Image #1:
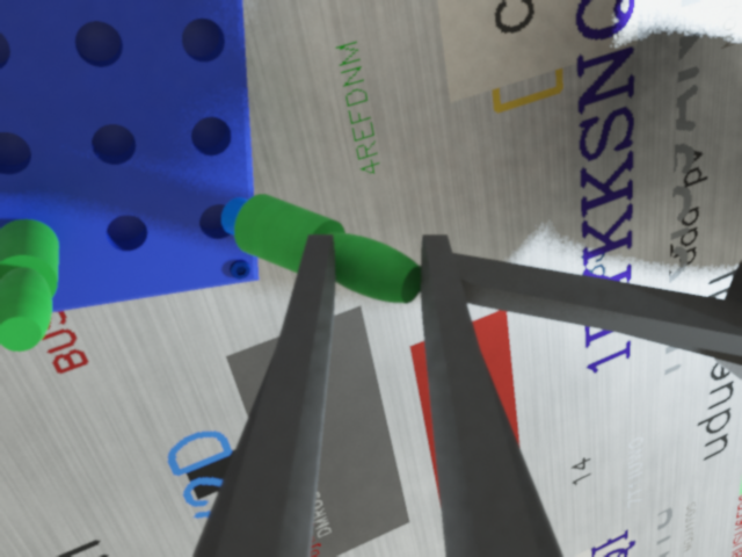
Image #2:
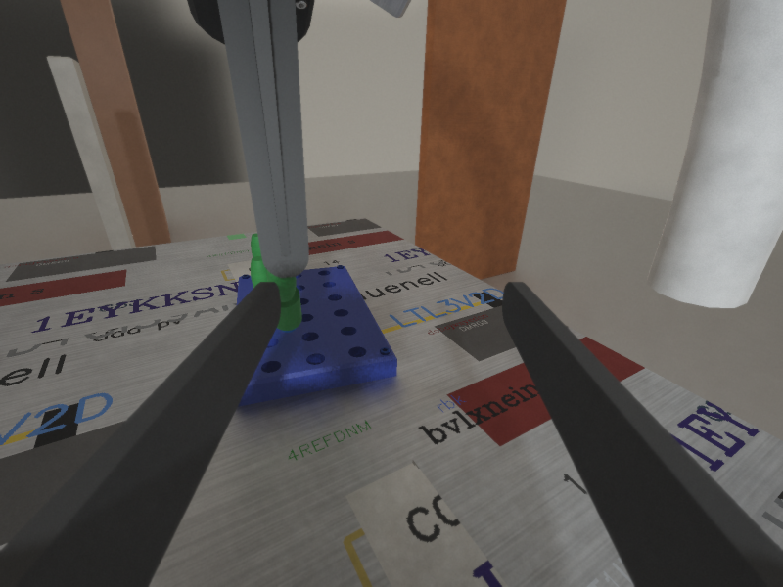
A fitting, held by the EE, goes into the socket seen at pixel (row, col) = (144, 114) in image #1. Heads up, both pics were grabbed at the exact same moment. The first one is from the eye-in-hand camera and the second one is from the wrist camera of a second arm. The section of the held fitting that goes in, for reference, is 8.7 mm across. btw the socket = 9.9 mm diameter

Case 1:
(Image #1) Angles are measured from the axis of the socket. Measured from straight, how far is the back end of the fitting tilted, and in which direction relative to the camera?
10°, away from the camera
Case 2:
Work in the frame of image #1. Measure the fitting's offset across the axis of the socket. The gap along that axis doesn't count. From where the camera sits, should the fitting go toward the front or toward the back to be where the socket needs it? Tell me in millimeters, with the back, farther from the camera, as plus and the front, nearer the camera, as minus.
-17.6 mm
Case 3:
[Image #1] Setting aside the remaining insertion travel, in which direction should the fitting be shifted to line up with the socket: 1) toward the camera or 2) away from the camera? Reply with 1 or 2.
1
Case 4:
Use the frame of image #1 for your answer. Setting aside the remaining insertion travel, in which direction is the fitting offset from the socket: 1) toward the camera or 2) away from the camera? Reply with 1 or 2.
2
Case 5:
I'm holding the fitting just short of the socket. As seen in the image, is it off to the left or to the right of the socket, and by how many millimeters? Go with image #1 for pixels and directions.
To the right, 19.1 mm
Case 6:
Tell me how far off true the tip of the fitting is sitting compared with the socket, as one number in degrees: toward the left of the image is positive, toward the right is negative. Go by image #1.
29°
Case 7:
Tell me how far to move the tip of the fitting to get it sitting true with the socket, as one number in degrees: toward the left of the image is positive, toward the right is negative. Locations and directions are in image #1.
-29°
